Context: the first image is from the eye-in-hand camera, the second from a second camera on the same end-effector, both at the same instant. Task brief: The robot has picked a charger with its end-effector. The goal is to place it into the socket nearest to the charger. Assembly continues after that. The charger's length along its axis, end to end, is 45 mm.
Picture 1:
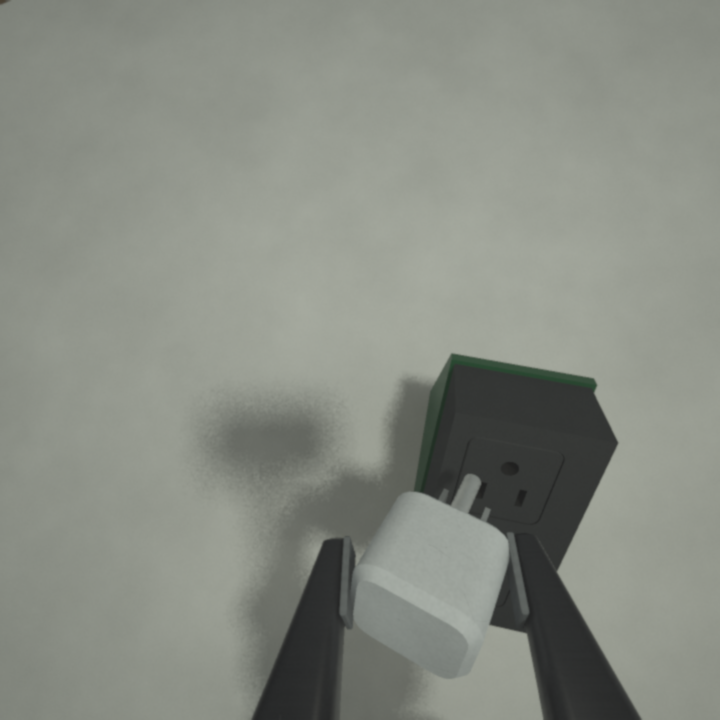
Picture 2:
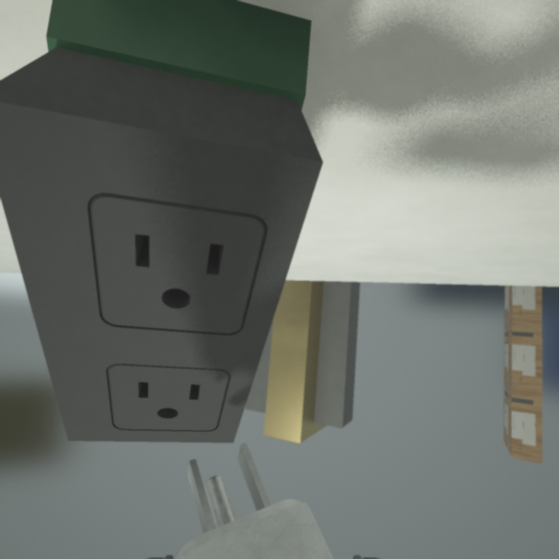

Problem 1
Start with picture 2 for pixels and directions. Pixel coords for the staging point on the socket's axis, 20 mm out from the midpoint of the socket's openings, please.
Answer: [157, 482]

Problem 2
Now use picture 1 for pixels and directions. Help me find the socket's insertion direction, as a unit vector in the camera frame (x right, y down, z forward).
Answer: [0.16, -0.47, 0.87]

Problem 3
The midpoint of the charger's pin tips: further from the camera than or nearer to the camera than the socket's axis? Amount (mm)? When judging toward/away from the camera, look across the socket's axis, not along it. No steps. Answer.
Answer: nearer, 10 mm

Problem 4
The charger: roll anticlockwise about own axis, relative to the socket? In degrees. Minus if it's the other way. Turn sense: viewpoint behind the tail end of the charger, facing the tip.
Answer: 0

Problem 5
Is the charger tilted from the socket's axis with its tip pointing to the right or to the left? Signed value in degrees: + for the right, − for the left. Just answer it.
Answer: 19

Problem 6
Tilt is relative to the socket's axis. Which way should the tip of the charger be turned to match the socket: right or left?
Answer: Left

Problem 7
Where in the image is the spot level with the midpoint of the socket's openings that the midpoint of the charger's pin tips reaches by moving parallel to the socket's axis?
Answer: [467, 460]

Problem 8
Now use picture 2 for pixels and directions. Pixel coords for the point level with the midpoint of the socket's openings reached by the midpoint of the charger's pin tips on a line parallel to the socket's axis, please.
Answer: [216, 414]

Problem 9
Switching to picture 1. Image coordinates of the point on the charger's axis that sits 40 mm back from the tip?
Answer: [415, 611]

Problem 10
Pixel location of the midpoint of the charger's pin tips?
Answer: [468, 493]

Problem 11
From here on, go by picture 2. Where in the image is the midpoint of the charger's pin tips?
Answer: [214, 468]

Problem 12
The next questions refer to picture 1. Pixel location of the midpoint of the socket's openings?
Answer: [504, 482]

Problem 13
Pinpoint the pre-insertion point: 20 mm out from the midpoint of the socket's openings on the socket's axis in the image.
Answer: [511, 531]

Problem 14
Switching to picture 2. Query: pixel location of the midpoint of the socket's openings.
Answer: [168, 401]

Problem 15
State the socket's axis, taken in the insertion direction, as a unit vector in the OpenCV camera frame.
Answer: [-0.09, -0.66, 0.74]

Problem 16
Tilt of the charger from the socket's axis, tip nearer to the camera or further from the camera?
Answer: further

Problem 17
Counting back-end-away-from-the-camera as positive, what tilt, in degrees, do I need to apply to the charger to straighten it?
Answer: 5 degrees
